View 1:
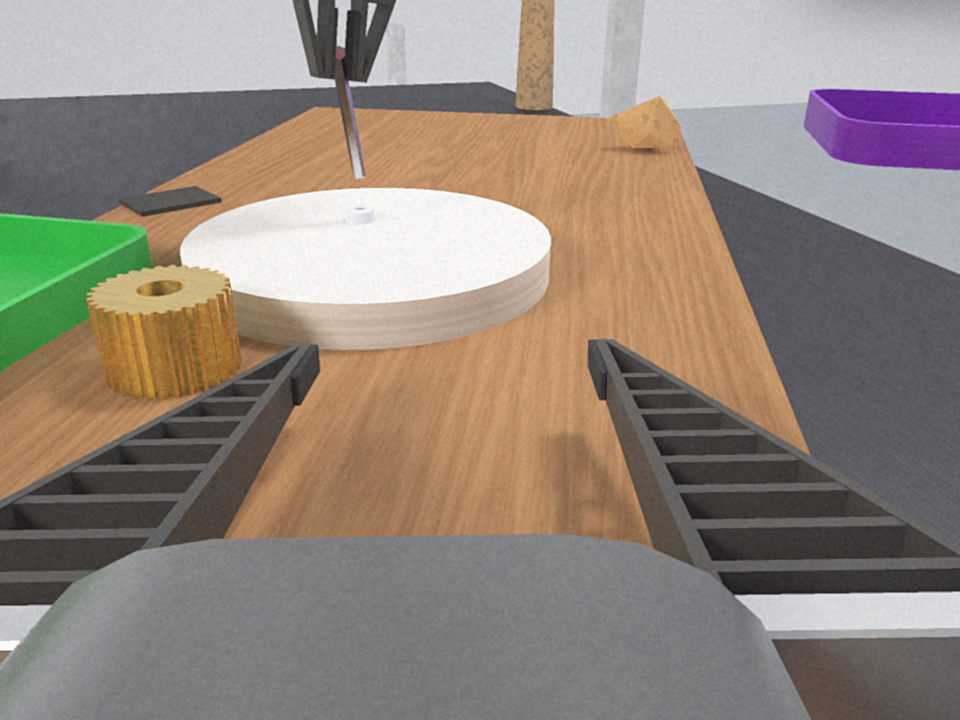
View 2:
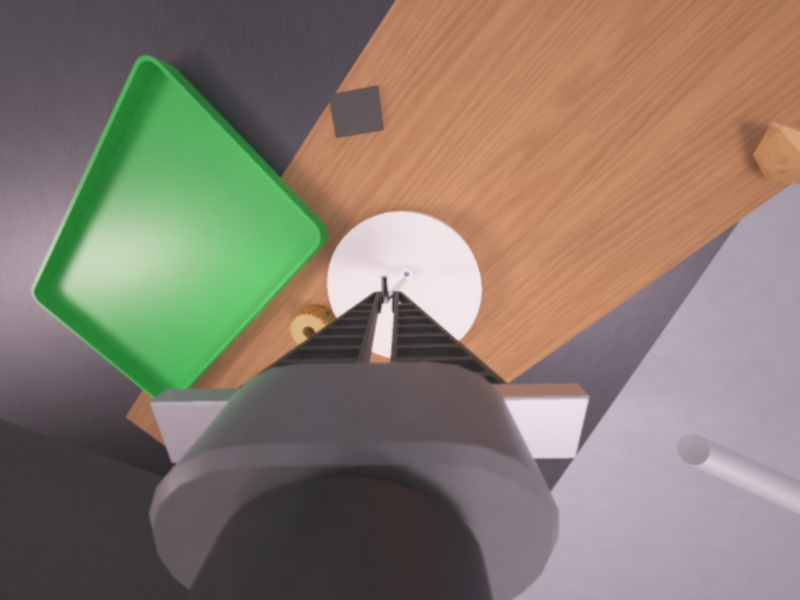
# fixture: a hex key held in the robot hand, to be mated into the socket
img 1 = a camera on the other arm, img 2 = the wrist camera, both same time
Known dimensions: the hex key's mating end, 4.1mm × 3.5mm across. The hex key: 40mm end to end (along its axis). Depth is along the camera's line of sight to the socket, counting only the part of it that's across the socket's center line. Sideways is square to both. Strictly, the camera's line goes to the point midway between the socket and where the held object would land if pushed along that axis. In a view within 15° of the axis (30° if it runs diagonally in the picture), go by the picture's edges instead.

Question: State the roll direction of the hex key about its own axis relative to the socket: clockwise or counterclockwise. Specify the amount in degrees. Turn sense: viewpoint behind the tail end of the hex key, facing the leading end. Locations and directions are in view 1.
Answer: Can't tell exactly from this view: probably between 16° clockwise and 20° counterclockwise. A closer look or another angle would help.
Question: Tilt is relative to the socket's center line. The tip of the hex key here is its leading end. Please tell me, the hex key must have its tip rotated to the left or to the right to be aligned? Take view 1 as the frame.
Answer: To the left.
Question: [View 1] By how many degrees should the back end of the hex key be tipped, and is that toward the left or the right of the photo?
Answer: 7°, toward the right.
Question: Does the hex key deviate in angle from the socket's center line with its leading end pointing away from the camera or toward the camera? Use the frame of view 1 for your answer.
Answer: away
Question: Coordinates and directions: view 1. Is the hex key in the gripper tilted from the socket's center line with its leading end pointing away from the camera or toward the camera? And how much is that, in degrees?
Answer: away, 4°
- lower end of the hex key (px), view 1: (359, 177)
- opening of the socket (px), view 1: (359, 208)
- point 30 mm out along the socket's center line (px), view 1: (354, 111)
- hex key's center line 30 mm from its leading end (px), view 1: (341, 78)
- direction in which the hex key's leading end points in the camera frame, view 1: [0.10, 0.85, 0.52]
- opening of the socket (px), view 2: (406, 274)
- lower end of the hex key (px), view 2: (404, 280)
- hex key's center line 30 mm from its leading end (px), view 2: (389, 295)
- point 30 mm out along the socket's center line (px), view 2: (399, 287)
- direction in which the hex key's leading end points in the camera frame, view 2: [0.29, -0.34, 0.89]
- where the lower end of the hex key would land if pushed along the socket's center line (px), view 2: (406, 275)
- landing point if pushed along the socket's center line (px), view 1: (361, 208)
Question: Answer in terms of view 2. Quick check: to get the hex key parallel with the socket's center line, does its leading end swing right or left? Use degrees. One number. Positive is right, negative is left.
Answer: -7
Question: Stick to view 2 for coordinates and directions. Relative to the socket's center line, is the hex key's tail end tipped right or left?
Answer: left
